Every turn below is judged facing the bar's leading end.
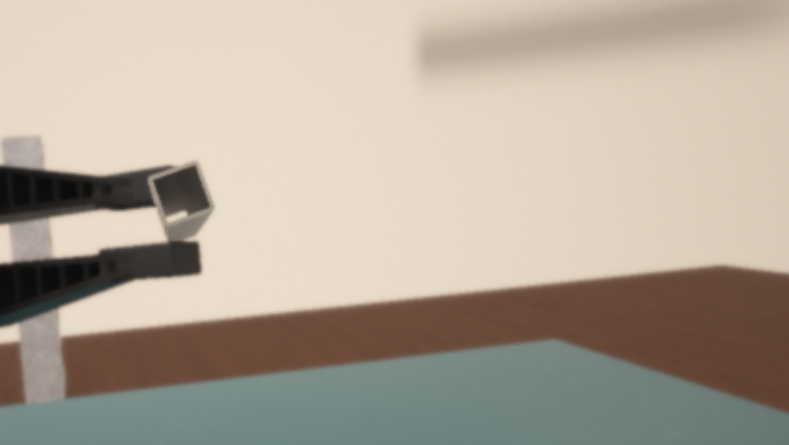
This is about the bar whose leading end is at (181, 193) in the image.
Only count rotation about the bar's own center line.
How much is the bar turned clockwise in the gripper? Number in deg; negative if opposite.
-15
